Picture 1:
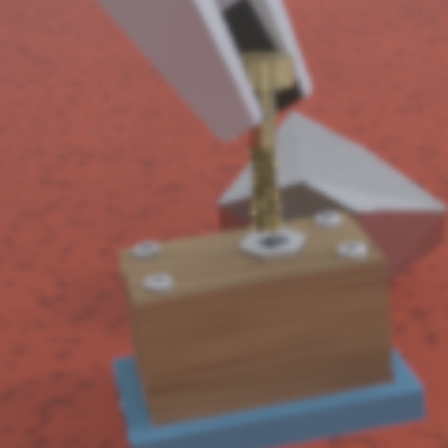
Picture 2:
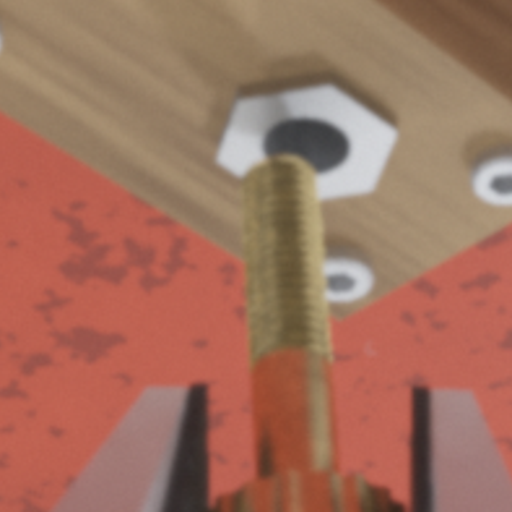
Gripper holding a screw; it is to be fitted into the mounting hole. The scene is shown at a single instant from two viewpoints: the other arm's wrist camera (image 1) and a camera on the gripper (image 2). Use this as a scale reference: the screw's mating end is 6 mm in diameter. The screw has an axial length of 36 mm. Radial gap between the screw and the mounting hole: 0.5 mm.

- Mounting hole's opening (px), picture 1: (273, 241)
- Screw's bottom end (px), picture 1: (266, 230)
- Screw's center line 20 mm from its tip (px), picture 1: (262, 134)
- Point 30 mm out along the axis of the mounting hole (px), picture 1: (259, 101)
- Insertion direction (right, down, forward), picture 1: [0.11, 0.93, 0.36]
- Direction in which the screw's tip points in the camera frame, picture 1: [0.05, 0.96, 0.28]
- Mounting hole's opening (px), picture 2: (306, 146)
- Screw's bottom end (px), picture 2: (278, 178)
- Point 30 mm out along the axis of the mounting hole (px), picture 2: (288, 486)
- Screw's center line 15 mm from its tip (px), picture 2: (289, 339)
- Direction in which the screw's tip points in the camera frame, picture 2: [-0.10, -0.70, 0.71]
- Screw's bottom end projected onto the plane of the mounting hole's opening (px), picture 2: (280, 146)
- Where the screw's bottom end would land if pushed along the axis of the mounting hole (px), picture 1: (268, 244)
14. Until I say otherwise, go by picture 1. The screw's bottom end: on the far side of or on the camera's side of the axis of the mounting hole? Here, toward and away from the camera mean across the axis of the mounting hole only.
Camera's side
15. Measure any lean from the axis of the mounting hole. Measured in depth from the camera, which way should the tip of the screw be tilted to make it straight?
Away from the camera
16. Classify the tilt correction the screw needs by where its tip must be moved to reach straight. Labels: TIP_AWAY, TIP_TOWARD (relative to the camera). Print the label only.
TIP_AWAY
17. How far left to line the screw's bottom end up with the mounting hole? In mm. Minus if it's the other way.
-1
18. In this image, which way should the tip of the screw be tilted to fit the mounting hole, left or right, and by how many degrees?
Right, 3 degrees
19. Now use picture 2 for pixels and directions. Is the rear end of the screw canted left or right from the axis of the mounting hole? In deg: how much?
6° right
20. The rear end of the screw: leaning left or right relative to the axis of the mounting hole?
Right
